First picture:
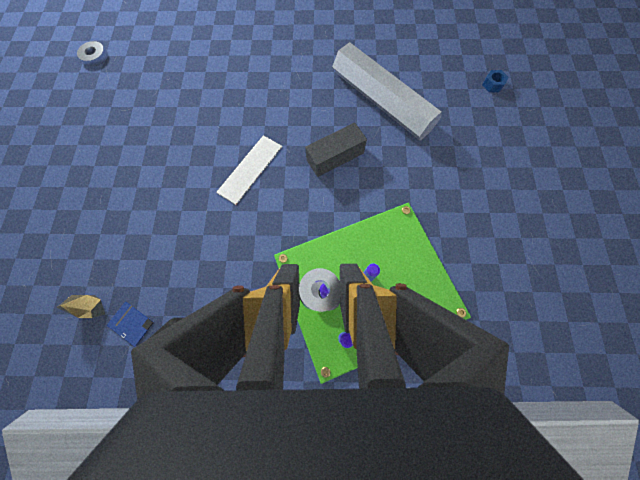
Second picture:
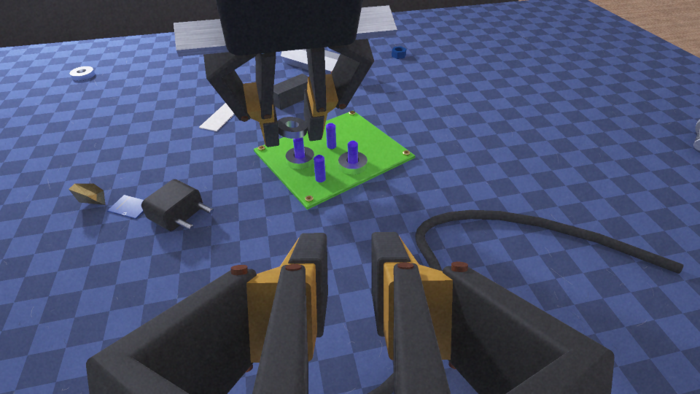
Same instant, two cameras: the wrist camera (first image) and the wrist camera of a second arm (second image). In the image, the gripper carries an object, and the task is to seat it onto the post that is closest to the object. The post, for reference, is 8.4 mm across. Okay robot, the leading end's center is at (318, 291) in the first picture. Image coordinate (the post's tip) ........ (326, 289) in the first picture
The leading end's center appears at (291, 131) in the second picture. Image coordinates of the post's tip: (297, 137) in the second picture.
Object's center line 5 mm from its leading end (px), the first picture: (320, 289)
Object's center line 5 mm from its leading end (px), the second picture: (292, 125)
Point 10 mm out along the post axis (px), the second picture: (296, 126)
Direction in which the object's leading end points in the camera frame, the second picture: [-0.14, 0.78, 0.61]
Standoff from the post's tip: 8.3 mm
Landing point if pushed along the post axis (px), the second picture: (292, 139)
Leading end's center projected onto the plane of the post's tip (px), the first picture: (319, 292)
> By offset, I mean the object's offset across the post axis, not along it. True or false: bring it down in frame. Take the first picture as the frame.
False
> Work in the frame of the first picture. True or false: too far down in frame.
True
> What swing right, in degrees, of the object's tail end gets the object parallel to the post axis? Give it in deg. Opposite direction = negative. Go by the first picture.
-9
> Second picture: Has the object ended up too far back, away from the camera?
No
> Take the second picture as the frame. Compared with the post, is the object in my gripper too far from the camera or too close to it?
It's too close to the camera.
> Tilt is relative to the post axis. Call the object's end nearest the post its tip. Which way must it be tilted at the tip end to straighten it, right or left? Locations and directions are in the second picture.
right
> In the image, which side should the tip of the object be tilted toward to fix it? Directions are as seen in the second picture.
Right
